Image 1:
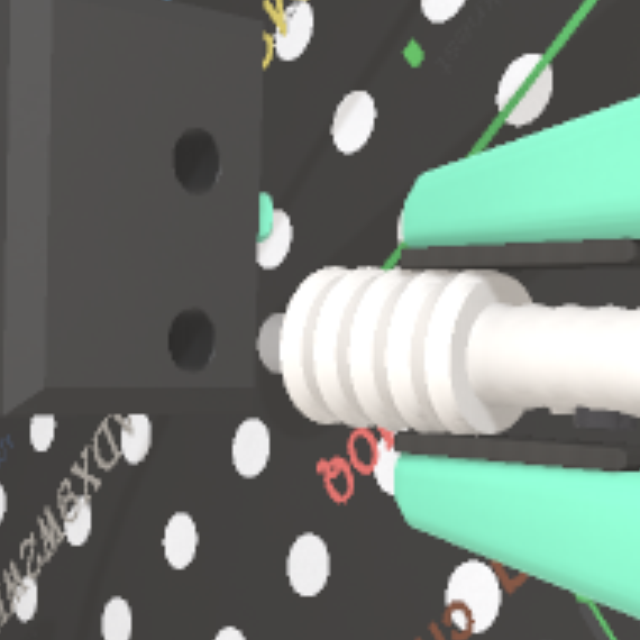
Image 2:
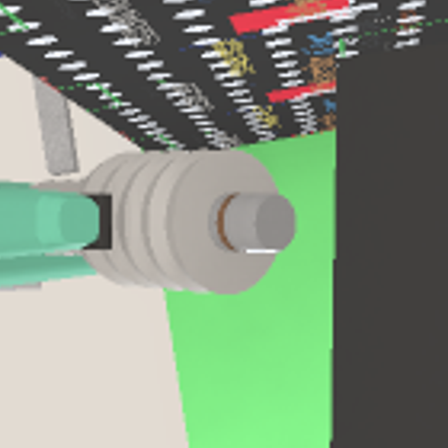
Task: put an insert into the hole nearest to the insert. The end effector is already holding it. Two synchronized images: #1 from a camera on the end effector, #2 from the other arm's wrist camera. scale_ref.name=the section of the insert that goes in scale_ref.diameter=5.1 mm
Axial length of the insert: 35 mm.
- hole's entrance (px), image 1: [192, 340]
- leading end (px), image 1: [277, 342]
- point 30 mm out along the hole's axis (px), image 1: [465, 345]
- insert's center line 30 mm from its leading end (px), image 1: [600, 360]
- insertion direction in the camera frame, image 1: [-0.65, -0.06, 0.76]
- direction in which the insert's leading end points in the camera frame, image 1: [-0.67, -0.09, 0.74]
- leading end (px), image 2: [276, 223]
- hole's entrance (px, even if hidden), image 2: [374, 207]
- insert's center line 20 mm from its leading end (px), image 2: [133, 219]
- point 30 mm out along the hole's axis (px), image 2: [148, 213]
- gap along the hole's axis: 12 mm
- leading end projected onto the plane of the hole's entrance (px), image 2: [373, 221]
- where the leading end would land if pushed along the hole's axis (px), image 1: [183, 341]
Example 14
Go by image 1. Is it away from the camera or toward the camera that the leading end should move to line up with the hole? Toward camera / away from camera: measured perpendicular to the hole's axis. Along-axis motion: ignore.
away
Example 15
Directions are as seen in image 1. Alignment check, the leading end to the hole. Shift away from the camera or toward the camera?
away
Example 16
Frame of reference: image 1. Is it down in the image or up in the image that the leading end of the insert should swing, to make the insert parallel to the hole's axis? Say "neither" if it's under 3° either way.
neither
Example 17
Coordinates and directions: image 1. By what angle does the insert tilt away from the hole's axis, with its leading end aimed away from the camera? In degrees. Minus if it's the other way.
-1.7
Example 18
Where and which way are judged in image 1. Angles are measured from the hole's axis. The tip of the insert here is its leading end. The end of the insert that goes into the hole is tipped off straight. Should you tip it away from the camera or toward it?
away
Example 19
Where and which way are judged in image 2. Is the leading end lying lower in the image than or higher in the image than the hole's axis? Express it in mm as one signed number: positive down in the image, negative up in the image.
1
